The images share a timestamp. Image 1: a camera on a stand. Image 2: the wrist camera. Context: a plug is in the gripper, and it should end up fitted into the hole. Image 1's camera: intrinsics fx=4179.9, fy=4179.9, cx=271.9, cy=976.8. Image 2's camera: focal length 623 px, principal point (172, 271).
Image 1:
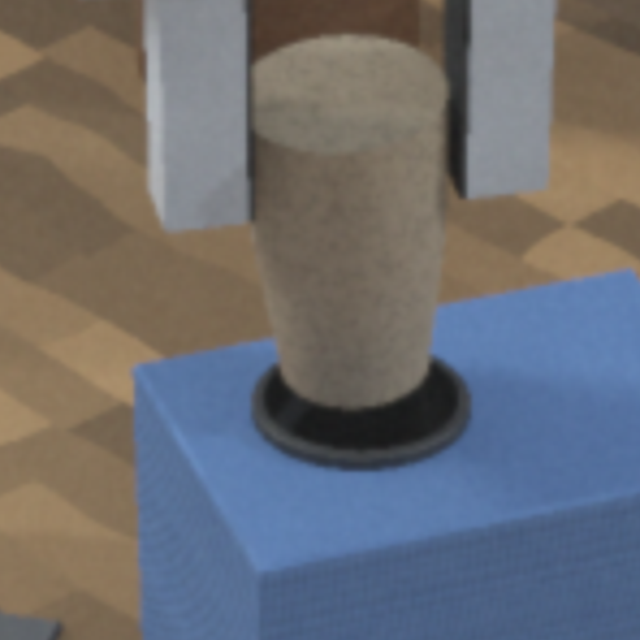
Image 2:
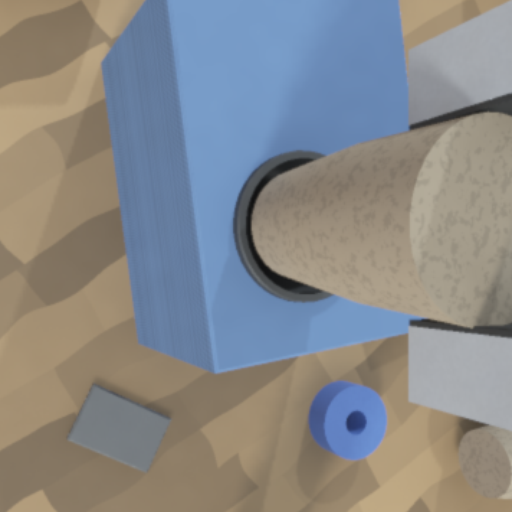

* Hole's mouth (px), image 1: (360, 396)
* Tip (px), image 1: (355, 362)
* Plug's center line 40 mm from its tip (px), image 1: (343, 125)
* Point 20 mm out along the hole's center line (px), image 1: (361, 275)
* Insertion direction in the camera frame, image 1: [0.01, 0.76, 0.65]
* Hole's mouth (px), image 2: (307, 226)
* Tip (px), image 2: (298, 224)
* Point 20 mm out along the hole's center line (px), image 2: (367, 218)
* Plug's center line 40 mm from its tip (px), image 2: (461, 222)
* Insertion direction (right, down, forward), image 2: [-0.33, 0.00, 0.94]
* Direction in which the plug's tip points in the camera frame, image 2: [-0.39, -0.06, 0.92]
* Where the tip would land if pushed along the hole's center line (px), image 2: (290, 225)
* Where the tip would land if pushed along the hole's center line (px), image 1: (355, 381)
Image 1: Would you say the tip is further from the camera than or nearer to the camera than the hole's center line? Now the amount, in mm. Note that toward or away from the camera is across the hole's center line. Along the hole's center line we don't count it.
Further, 3.9 mm
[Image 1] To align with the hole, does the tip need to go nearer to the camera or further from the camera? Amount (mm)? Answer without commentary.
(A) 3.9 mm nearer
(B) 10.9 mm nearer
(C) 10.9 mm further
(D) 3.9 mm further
A
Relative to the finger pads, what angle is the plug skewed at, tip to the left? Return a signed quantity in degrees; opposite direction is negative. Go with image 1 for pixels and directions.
-3
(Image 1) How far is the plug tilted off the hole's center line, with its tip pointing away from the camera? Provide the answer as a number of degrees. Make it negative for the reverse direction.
4
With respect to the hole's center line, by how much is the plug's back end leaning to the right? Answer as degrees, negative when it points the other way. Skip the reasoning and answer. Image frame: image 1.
-3
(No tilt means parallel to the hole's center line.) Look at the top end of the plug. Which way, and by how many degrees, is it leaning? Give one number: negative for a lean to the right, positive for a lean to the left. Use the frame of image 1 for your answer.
+3°
